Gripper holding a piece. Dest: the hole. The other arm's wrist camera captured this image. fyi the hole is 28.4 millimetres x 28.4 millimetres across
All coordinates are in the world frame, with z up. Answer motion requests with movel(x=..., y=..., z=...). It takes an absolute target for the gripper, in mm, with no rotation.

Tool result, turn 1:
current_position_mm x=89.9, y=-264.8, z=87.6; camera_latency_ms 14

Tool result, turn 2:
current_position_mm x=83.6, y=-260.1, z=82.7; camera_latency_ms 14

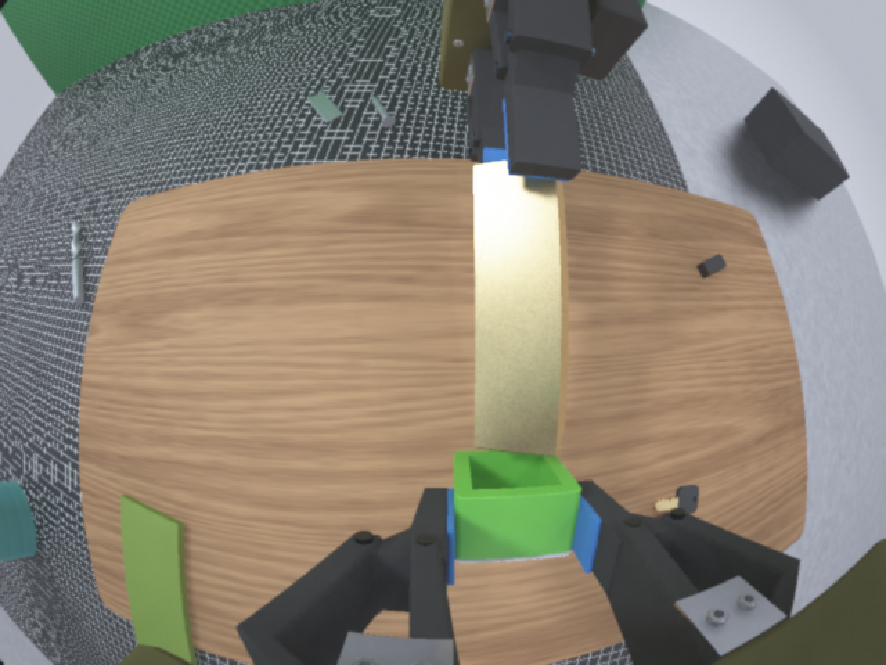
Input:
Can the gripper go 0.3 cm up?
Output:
movel(x=83.6, y=-260.1, z=85.7)
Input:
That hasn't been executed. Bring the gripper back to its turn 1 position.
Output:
movel(x=89.9, y=-264.8, z=87.6)
